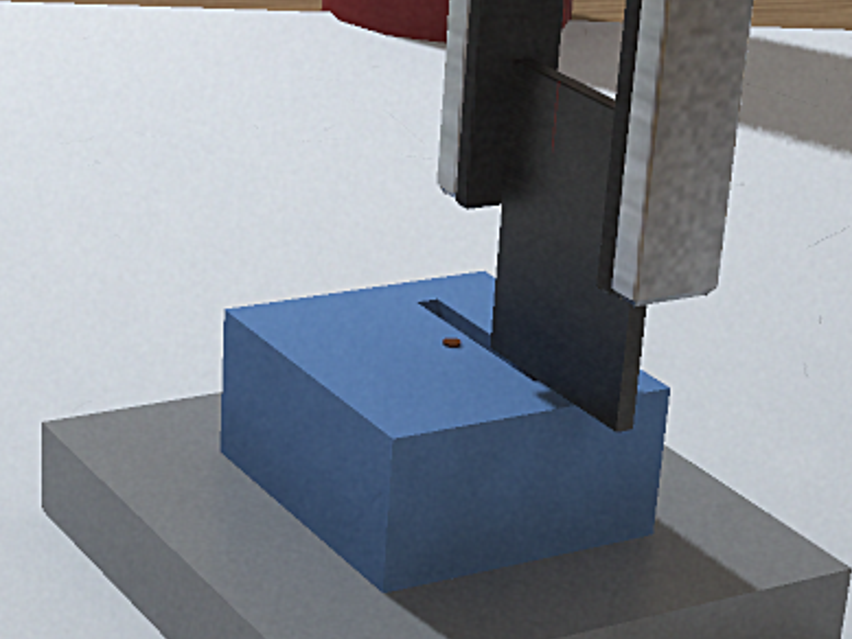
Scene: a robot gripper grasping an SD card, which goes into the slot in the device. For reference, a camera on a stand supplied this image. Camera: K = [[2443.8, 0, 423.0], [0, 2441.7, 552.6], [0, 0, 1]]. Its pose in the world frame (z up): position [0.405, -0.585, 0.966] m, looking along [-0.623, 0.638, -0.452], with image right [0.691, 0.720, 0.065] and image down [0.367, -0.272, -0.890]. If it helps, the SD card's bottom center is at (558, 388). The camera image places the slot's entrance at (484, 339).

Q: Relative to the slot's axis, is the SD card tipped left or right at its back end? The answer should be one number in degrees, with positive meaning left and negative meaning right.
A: 0
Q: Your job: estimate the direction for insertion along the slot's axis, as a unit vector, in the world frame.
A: [0.00, 0.00, -1.00]
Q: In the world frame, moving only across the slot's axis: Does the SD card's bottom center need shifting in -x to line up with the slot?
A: Yes
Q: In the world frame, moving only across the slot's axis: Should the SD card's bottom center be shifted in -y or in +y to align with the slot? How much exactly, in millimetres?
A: +y, 3.5 mm
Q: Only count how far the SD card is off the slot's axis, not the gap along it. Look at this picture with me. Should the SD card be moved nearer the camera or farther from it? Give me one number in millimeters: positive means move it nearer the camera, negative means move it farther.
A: -12.4 mm
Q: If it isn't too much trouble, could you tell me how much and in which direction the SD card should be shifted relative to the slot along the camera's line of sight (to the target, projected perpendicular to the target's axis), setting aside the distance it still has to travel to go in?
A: 12.4 mm away from the camera
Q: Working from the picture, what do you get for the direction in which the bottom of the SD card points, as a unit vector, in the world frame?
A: [0.00, 0.00, -1.00]
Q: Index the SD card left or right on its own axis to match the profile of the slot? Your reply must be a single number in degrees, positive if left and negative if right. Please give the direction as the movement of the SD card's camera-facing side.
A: 0
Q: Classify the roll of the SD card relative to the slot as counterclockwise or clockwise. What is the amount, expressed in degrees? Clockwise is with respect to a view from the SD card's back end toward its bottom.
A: 0°
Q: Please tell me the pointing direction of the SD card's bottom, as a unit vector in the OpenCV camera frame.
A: [-0.06, 0.89, 0.45]
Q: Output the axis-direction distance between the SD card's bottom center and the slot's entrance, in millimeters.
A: 0.2 mm
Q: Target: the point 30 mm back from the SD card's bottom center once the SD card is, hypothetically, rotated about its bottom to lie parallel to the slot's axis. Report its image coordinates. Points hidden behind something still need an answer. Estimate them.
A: (586, 109)
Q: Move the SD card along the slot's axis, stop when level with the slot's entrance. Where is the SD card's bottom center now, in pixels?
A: (558, 389)
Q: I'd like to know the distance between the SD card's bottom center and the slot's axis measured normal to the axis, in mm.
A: 14.9 mm
